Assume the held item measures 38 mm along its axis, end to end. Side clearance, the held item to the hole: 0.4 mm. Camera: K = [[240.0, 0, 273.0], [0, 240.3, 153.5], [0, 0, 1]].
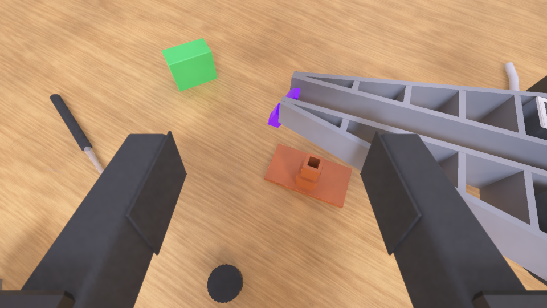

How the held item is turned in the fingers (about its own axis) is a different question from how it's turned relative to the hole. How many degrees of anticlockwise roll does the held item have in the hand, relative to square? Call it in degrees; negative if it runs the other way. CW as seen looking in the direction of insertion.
8.5

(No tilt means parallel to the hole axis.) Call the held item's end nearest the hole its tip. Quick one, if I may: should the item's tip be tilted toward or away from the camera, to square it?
Toward

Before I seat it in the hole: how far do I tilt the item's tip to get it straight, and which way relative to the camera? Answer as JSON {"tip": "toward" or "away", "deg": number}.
{"tip": "toward", "deg": 11.2}

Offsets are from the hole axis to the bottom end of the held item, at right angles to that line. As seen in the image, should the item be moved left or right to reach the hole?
Right

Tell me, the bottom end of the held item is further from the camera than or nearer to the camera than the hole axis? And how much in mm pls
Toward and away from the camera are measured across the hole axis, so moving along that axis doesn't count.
further, 4.9 mm

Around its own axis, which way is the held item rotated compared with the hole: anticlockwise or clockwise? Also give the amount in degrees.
anticlockwise, 7.1 deg
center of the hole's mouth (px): (313, 162)
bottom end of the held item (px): (273, 121)
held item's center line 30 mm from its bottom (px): (291, 100)
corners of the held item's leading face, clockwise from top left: (270, 114), (280, 118), (277, 128), (267, 124)
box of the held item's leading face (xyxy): [267, 114, 280, 128]
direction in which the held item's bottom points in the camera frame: [-0.27, 0.20, 0.94]
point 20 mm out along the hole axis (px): (320, 148)
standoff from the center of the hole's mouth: 28.6 mm
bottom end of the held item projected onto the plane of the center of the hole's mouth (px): (271, 145)
